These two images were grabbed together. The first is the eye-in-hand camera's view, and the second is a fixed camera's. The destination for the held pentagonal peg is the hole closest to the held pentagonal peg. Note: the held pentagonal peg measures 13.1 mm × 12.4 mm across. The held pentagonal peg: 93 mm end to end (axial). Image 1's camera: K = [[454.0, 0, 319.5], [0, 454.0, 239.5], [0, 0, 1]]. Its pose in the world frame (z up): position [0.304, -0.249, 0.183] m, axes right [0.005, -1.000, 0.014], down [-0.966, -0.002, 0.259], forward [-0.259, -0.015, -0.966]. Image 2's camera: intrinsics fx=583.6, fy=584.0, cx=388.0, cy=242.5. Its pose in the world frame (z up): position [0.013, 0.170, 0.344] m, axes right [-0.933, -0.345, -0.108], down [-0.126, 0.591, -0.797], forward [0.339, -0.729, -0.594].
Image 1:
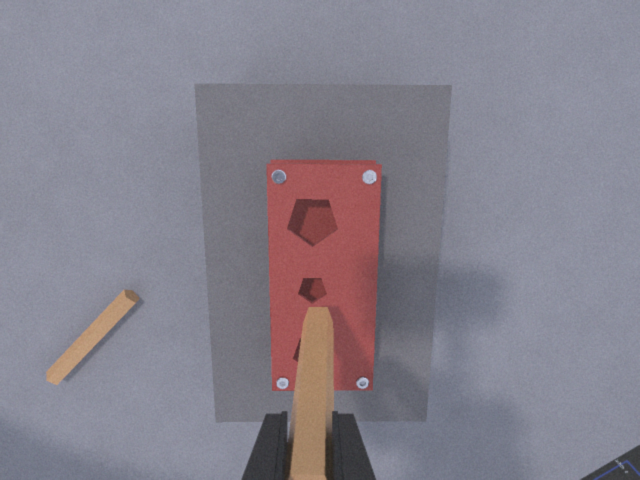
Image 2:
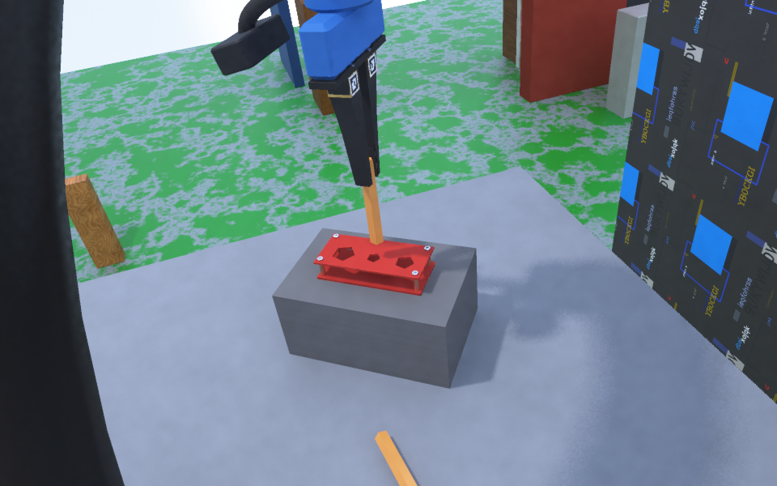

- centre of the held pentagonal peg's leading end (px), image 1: [318, 318]
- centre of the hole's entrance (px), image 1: [312, 289]
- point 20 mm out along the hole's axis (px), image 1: [312, 306]
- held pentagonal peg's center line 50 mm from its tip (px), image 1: [314, 387]
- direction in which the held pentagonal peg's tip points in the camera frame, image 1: [0.02, -0.28, 0.96]
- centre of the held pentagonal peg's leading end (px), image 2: [377, 240]
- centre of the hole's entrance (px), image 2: [373, 257]
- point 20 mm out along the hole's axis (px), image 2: [371, 242]
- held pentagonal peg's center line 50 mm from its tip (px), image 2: [371, 199]
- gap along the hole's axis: 20.7 mm
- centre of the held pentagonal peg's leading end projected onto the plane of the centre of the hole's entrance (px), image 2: [379, 256]
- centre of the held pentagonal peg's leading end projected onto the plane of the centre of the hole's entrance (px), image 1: [317, 300]

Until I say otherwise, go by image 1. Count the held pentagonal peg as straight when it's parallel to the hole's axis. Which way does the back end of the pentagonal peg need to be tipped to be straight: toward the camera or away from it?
The back end needs to be tipped toward the camera.

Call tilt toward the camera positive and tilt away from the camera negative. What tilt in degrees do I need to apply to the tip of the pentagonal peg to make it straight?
-2°

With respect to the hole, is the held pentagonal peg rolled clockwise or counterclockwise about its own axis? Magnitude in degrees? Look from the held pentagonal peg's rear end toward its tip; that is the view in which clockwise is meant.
0 deg

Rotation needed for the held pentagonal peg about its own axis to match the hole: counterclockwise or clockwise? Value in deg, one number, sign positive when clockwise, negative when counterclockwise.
0

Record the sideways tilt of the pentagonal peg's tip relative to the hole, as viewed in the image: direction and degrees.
Right, 2°

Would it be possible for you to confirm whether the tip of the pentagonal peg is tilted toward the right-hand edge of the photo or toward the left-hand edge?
It is tilted toward the right-hand edge.

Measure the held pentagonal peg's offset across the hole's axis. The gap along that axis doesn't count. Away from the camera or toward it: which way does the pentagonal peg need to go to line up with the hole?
toward

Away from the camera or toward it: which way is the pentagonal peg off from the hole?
away
